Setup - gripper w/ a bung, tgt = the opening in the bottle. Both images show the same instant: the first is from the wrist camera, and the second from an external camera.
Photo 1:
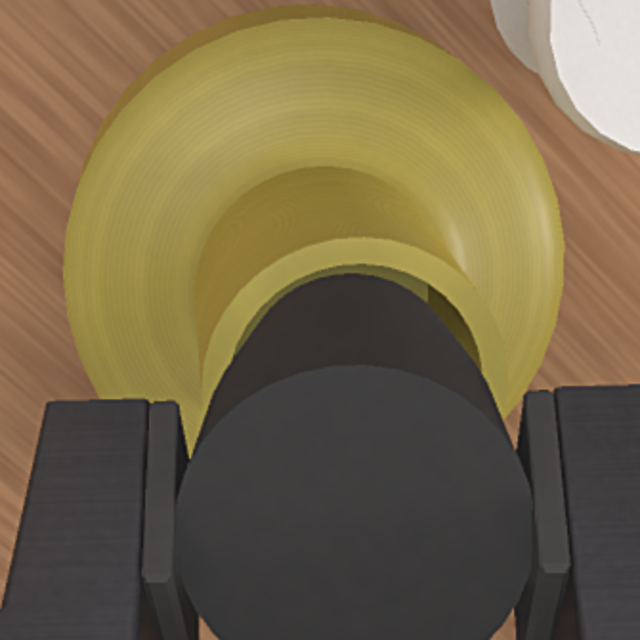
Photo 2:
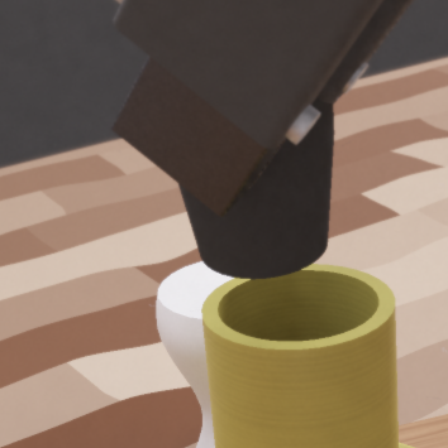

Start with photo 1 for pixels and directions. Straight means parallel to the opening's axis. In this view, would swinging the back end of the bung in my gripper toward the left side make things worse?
Yes
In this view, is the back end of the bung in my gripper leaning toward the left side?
Yes
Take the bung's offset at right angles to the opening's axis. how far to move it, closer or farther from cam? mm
farther, 4.8 mm
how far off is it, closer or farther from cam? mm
closer, 4.8 mm
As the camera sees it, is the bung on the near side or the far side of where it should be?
the near side
